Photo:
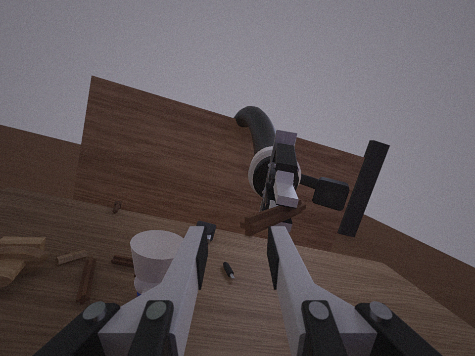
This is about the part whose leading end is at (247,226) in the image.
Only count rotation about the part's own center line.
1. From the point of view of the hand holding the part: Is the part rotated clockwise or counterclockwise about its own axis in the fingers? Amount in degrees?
16.0° clockwise

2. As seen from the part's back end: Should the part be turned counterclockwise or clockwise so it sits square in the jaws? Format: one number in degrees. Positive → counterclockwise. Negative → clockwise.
+16.0
